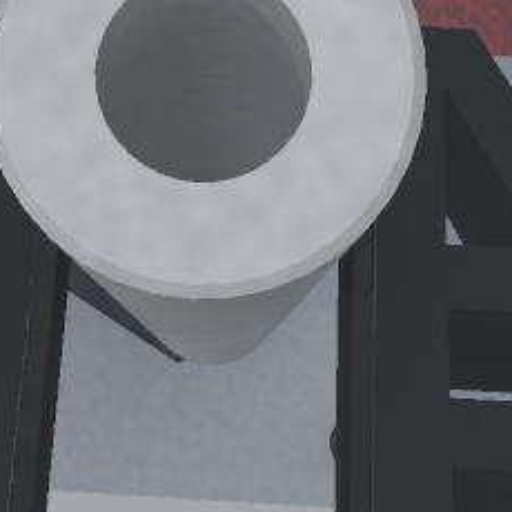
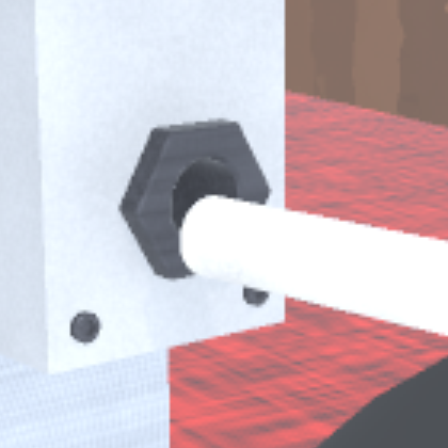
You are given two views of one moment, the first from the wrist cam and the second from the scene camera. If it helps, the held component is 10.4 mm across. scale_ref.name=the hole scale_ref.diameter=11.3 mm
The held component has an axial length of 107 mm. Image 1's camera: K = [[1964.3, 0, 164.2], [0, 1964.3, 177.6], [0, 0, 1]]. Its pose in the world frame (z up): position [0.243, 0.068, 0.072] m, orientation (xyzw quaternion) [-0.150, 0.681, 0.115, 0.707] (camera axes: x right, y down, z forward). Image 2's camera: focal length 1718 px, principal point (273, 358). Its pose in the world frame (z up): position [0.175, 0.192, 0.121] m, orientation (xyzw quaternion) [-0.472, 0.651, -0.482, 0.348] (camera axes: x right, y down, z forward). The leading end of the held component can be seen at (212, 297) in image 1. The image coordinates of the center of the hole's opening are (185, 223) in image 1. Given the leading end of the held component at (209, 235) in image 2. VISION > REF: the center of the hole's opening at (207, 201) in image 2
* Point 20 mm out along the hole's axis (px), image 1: (181, 229)
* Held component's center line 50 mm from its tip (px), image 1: (210, 251)
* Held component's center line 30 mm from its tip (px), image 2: (389, 275)
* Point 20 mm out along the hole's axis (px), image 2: (306, 227)
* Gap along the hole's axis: 7.5 mm
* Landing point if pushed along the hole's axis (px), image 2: (174, 226)
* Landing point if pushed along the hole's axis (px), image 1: (212, 292)
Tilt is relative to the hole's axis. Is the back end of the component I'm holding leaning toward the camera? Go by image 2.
No.
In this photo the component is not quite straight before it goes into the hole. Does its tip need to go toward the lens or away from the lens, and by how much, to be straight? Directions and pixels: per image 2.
Away from the lens, 6°
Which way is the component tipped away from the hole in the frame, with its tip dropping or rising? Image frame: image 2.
dropping
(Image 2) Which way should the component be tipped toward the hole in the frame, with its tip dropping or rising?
rising
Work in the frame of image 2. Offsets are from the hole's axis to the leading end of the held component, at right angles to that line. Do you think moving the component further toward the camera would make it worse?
Yes
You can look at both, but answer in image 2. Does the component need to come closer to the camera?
No.
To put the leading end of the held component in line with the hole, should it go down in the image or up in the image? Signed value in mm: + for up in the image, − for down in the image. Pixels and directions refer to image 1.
5.6
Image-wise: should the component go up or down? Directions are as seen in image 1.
Up
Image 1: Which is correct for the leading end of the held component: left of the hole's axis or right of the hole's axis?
Right
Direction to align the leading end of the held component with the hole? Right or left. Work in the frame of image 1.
Left
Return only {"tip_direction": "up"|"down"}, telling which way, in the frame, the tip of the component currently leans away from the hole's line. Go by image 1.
{"tip_direction": "down"}
